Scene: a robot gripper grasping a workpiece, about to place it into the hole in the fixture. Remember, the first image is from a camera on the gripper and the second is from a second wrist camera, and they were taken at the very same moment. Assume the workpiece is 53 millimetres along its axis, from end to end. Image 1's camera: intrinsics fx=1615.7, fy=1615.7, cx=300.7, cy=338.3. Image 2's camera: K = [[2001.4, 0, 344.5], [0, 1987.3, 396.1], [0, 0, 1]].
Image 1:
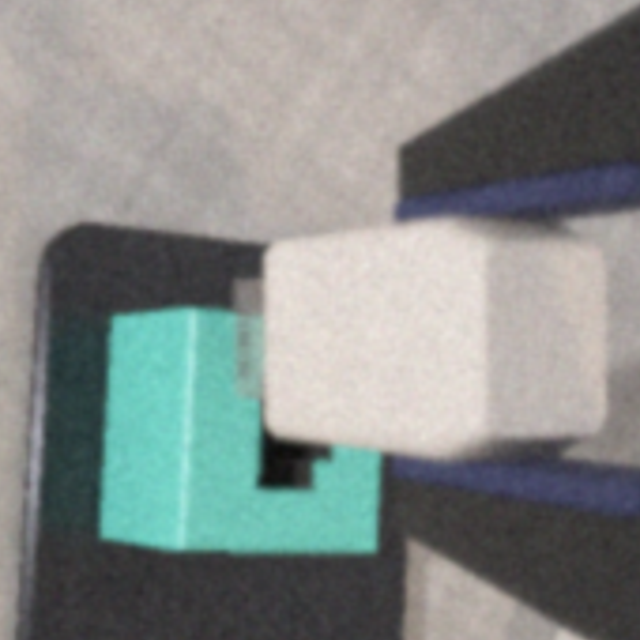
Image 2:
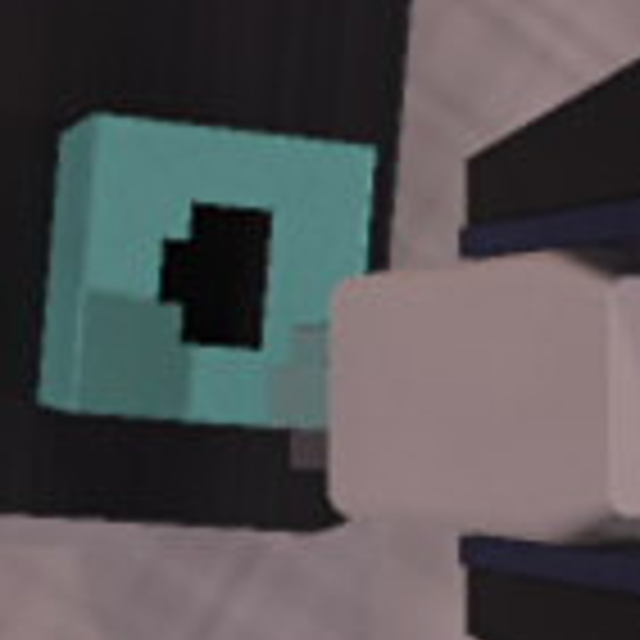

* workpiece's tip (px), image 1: (265, 338)
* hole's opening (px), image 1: (288, 434)
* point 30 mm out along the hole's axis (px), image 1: (455, 438)
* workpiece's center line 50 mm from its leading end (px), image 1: (527, 338)
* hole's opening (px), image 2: (226, 276)
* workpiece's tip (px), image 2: (326, 396)
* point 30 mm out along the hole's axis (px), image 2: (323, 267)
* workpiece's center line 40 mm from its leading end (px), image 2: (573, 396)
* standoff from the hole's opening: 7 mm
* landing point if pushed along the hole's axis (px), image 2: (303, 393)
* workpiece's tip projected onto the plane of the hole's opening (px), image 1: (230, 341)
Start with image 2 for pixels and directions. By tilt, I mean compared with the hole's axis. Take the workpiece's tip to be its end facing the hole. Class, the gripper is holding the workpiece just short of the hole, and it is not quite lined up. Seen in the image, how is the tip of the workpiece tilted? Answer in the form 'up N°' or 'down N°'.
down 2°
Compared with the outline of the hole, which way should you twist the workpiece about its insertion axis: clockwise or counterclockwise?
Twist it clockwise.
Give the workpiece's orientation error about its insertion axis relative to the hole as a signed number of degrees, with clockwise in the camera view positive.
-4°
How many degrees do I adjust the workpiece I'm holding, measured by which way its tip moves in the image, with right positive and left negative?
7°
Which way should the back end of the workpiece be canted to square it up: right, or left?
It should be canted left.
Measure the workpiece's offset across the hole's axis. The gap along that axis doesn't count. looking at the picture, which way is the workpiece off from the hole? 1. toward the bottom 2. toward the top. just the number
1
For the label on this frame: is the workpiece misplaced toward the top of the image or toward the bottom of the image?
Bottom
